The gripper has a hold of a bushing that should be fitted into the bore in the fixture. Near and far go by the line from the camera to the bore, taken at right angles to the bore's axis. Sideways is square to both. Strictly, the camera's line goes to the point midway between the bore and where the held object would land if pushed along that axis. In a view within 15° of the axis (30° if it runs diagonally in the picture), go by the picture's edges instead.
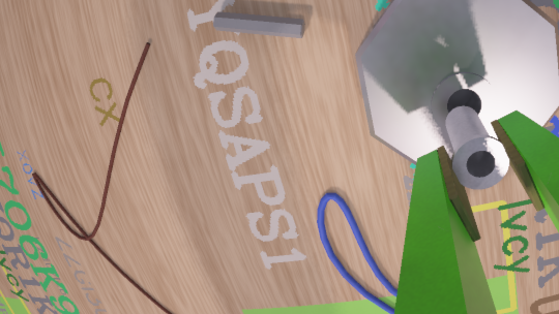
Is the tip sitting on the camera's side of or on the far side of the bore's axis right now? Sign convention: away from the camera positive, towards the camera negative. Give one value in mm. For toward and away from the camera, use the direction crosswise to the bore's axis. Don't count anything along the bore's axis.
1.7
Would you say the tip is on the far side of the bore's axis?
yes
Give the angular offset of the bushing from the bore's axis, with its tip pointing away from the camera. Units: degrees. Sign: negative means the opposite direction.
-1
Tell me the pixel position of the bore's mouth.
[464, 105]
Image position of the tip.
[462, 122]
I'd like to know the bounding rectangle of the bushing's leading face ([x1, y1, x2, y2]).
[445, 106, 479, 137]
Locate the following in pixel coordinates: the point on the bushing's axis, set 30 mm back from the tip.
[479, 160]
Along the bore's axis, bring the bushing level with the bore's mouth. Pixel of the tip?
[458, 113]
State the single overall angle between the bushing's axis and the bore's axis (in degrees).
1°
